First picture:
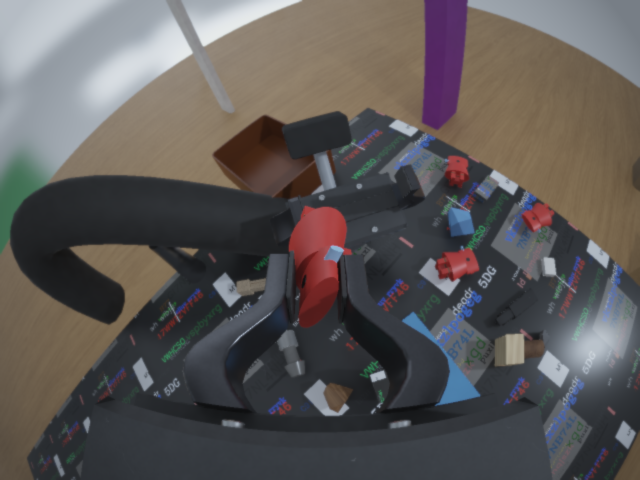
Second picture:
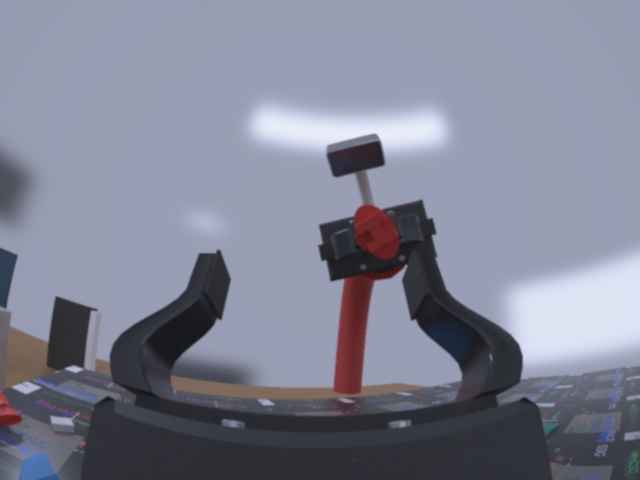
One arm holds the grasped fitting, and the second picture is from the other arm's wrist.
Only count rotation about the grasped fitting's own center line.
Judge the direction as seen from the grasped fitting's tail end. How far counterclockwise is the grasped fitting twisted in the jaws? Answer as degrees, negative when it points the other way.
-20
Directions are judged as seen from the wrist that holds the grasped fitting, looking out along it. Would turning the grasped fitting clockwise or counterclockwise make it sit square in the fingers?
Counterclockwise
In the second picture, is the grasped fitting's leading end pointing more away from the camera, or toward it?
Toward
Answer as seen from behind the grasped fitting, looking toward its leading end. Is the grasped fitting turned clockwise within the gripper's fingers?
Yes
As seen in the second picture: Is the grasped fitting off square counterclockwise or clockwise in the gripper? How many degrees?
Counterclockwise, 20°
